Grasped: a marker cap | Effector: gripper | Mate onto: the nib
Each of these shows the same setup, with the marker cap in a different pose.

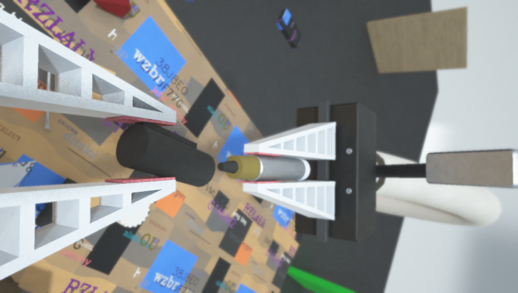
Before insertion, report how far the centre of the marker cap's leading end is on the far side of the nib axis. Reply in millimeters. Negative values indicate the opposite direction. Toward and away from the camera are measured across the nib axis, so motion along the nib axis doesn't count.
1.9

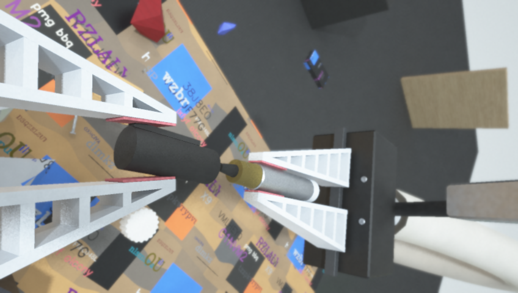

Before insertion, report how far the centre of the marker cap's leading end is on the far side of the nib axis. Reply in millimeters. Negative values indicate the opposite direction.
-2.9

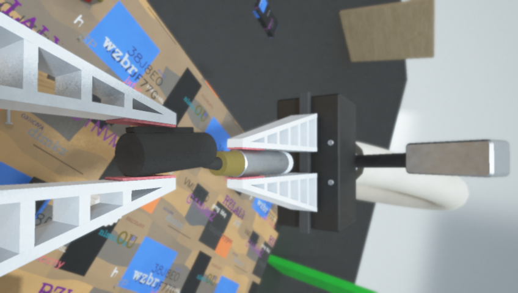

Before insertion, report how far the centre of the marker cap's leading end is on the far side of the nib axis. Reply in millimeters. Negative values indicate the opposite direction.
-0.4

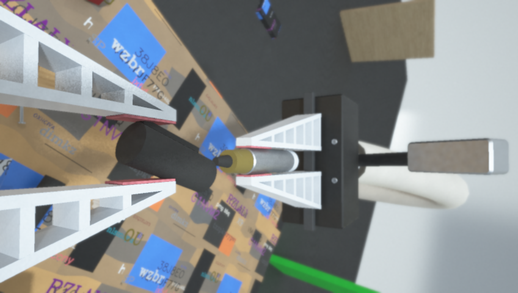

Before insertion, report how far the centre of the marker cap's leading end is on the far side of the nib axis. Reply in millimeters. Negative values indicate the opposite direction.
-0.5

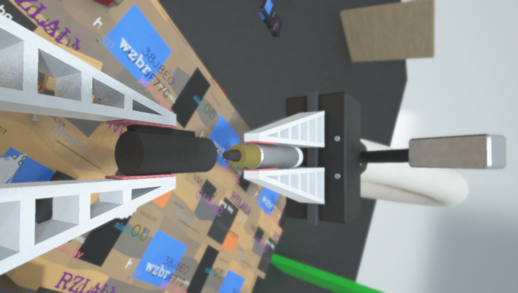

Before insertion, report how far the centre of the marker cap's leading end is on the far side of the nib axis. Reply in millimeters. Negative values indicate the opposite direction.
0.0

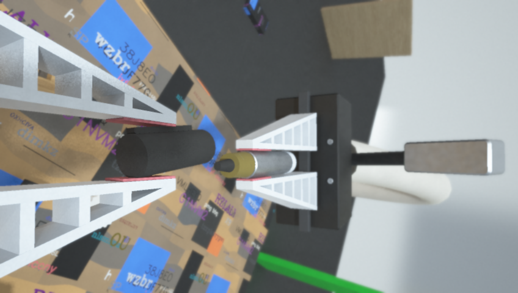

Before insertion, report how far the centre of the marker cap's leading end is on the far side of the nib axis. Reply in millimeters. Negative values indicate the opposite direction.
8.0

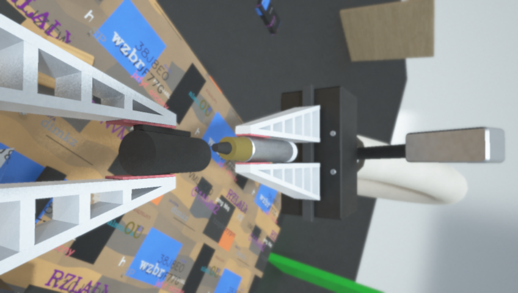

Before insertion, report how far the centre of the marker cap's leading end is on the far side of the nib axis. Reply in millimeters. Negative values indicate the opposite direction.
3.0
